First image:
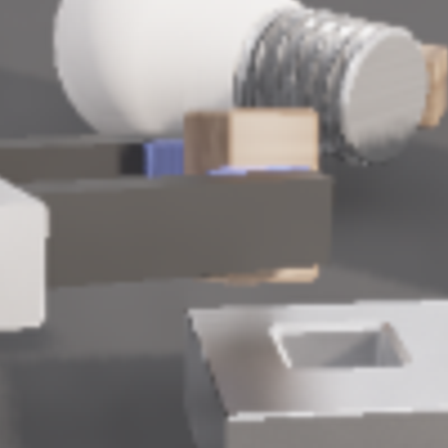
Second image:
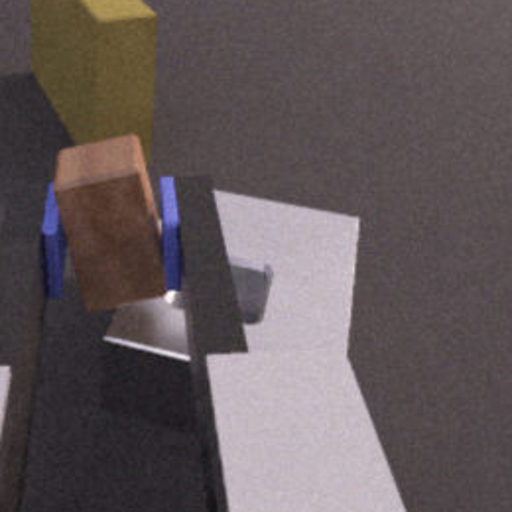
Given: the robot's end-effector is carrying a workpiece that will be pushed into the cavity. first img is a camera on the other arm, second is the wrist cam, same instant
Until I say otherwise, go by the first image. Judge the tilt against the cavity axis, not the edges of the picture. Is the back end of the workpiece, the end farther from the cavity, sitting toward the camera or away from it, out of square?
Away from it

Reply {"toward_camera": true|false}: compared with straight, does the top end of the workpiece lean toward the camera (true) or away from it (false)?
{"toward_camera": false}

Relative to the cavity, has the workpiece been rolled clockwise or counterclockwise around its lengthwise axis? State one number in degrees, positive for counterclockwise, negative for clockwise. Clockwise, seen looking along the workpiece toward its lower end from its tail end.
+19

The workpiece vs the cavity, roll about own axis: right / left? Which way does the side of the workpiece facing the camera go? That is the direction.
Right

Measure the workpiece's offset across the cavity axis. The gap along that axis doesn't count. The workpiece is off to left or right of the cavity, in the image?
Left

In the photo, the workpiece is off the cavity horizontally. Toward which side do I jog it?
The right side

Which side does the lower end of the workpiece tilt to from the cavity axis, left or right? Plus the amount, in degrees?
Right, 2°

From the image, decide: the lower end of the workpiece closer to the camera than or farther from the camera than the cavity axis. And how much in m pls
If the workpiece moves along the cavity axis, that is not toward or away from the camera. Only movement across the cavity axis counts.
Farther, 0.0124 m

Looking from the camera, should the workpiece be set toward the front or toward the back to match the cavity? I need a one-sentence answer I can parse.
It should be set toward the front.

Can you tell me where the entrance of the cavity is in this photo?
(340, 344)

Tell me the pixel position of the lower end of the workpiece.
(250, 279)

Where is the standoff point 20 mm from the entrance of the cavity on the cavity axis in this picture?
(346, 205)

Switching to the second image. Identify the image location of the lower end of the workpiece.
(128, 282)

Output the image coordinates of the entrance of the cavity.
(220, 284)

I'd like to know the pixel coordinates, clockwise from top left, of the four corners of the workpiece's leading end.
(92, 269), (162, 254), (166, 296), (90, 312)

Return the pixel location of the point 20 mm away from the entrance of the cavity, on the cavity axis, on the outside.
(228, 189)

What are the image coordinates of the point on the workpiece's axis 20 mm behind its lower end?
(101, 178)

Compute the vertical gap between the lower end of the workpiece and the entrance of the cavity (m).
0.0046 m

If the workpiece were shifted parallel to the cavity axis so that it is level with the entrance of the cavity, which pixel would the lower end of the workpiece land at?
(127, 303)

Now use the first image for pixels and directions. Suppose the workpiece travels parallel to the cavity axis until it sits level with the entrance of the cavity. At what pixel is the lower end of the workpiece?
(249, 310)
